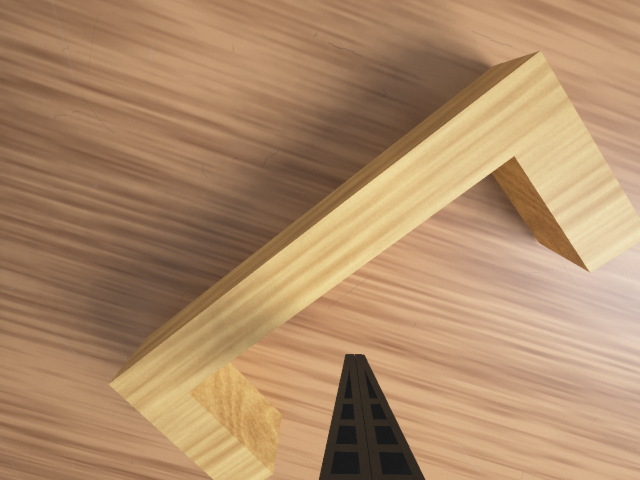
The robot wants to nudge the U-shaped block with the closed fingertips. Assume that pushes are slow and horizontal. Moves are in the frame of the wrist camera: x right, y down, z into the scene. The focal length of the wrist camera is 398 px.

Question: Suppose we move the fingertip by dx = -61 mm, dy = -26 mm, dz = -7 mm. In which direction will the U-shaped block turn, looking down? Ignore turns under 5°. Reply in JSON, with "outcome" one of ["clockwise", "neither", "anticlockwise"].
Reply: {"outcome": "clockwise"}
